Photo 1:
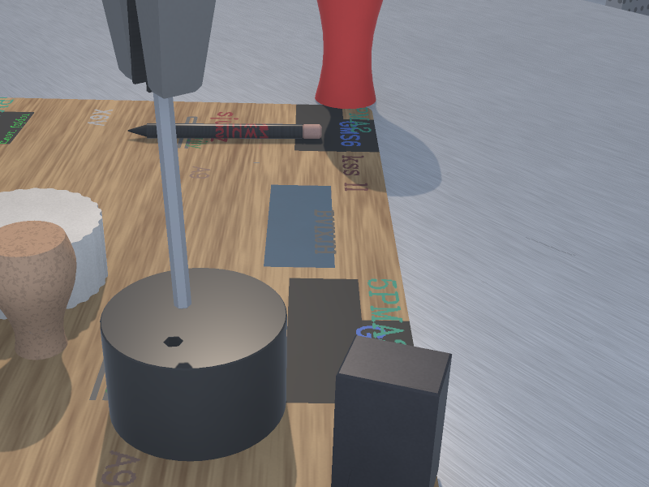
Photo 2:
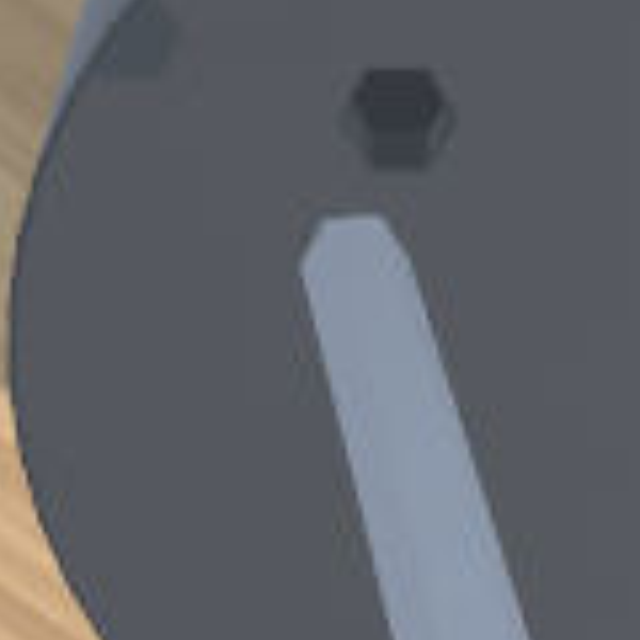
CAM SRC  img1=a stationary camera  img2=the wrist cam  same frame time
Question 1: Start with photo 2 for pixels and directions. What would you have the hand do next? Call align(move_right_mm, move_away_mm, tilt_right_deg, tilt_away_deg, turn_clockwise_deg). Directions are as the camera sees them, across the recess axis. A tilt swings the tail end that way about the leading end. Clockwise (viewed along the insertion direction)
align(1.7, -2.8, -7, -1, 0)
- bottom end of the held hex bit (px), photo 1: (182, 305)
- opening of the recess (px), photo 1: (173, 341)
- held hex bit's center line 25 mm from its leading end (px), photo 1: (175, 222)
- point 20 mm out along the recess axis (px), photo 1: (169, 281)
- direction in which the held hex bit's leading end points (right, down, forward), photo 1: [0.02, 0.92, 0.38]
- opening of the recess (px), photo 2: (397, 120)
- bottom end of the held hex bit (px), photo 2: (354, 260)
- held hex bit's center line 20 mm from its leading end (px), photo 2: (403, 433)
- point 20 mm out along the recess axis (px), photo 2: (392, 259)
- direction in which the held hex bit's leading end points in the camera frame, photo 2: [-0.15, -0.52, 0.84]
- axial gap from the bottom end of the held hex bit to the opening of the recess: 12 mm
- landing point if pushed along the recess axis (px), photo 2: (359, 176)
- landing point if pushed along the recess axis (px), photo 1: (184, 341)
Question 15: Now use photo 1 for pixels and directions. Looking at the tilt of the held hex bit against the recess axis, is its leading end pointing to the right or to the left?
right
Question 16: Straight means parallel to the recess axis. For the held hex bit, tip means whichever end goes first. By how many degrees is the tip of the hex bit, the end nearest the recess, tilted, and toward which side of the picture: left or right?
2° to the right
